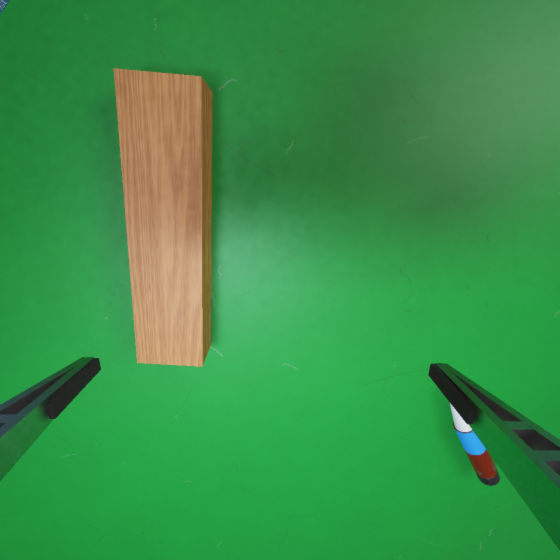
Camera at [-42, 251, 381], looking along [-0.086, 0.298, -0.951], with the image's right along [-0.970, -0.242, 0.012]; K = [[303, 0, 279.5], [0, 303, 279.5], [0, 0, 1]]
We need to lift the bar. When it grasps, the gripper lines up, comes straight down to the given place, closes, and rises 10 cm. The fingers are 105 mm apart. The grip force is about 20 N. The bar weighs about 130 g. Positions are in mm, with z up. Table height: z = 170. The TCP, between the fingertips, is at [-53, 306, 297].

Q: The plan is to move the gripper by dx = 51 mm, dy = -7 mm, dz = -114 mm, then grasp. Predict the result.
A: It's held firmly, and lifts cleanly.
